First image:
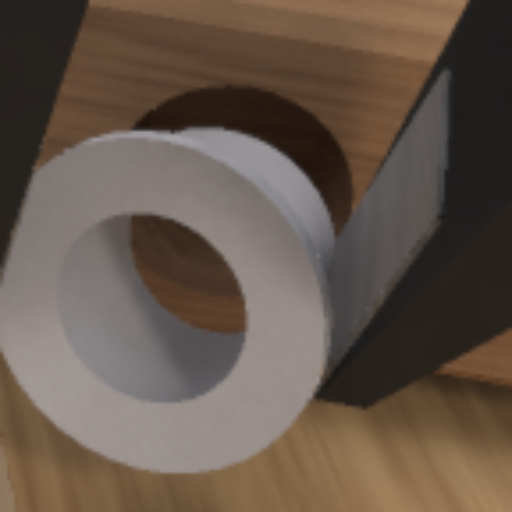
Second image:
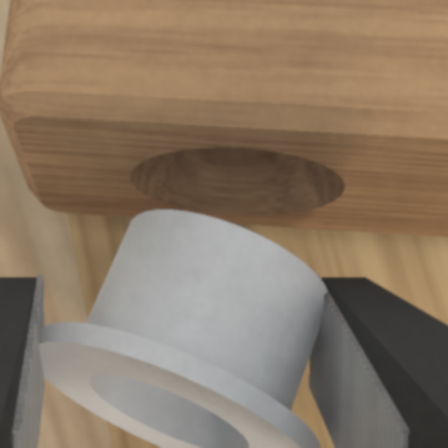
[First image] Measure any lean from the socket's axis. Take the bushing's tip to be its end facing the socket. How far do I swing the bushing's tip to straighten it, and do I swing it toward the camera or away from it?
9°, toward the camera
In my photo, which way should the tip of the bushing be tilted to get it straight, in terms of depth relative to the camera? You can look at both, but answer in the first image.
Toward the camera
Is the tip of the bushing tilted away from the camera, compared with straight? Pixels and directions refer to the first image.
Yes
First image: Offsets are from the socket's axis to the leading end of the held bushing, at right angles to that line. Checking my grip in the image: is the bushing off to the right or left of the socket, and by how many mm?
Left, 0.7 mm
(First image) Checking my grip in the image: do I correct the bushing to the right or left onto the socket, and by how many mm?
Right, 0.7 mm
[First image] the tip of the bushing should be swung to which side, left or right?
left
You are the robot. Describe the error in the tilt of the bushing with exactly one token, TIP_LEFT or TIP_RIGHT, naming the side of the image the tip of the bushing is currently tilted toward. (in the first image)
TIP_RIGHT
